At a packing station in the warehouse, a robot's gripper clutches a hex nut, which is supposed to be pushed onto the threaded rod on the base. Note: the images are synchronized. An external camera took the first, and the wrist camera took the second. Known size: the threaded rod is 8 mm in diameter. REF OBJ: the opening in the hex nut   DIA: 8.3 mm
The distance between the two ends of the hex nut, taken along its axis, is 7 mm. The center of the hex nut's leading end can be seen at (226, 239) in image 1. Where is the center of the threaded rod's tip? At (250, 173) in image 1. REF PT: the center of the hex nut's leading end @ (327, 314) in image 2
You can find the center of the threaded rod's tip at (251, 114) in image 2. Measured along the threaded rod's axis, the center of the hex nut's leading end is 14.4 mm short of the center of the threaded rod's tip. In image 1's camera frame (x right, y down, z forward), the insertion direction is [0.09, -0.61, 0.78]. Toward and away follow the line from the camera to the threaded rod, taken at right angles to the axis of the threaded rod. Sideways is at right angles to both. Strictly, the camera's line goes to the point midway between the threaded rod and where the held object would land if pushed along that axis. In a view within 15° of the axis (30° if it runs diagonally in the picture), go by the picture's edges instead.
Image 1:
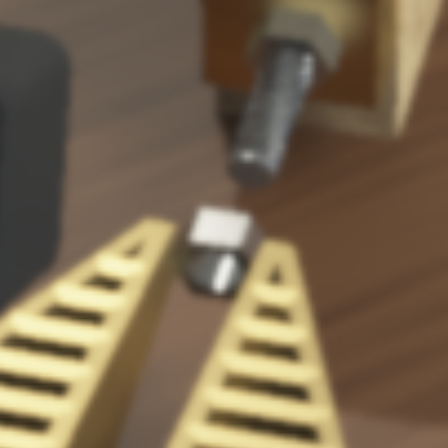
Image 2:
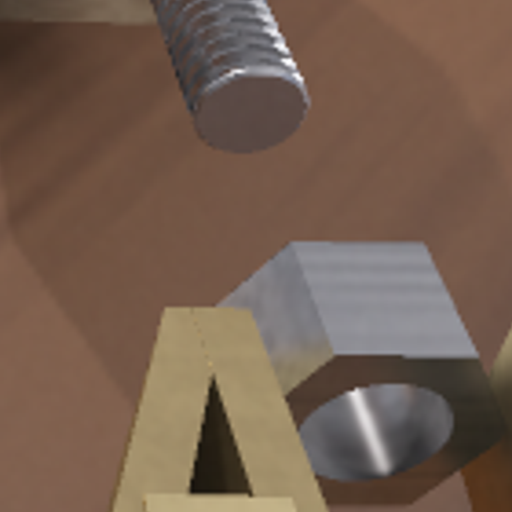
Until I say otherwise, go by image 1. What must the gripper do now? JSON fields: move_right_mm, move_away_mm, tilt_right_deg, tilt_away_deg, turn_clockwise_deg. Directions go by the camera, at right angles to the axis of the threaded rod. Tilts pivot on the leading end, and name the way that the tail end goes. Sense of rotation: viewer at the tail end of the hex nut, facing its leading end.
{"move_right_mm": 0.1, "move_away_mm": -0.1, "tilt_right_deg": 0, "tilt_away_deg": 0, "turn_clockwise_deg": 0}
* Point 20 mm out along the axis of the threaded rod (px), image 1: (217, 265)
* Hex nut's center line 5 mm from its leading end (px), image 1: (218, 262)
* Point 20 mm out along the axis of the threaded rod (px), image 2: (367, 410)
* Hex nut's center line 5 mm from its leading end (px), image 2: (361, 400)
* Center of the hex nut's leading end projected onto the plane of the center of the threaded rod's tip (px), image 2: (250, 115)
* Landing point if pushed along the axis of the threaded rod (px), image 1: (249, 173)
